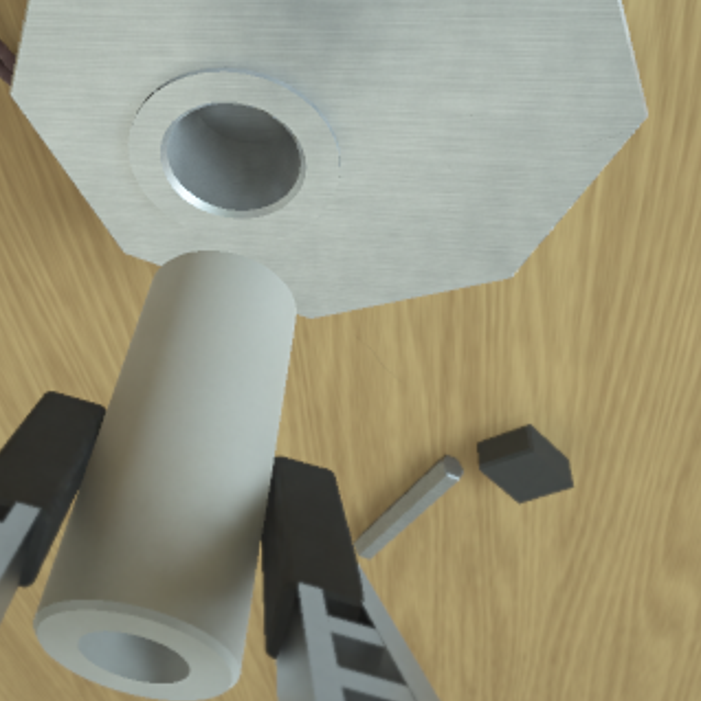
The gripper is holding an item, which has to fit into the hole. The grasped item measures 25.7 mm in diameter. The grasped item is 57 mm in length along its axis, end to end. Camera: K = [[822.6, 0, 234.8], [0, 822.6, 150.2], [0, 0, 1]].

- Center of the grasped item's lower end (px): [222, 304]
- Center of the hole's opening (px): [232, 163]
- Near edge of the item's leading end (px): [235, 253]
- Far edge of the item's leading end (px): [211, 348]
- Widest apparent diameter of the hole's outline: 135 px
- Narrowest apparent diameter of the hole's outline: 105 px
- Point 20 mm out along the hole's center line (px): [215, 229]
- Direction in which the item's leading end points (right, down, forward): [0.18, -0.61, 0.77]
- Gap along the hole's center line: 34.4 mm
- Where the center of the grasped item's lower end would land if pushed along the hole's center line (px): [249, 179]
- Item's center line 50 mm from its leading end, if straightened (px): [157, 601]

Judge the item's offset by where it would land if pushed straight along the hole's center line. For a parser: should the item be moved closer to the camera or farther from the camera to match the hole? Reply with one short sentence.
It should be moved closer to the camera.

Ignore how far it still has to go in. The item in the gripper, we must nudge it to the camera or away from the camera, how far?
To the camera, 3.1 mm.
